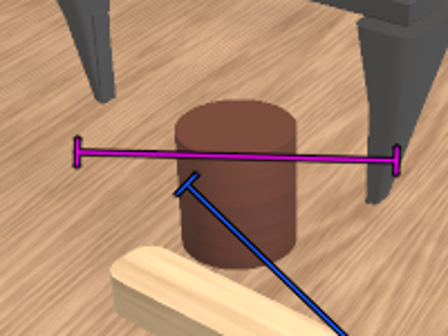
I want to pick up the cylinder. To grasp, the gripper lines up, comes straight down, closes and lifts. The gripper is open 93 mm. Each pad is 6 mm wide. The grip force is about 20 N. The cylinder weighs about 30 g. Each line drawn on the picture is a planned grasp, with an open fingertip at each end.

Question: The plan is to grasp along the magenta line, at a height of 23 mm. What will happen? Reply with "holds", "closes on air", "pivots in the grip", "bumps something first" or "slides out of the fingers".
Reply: holds
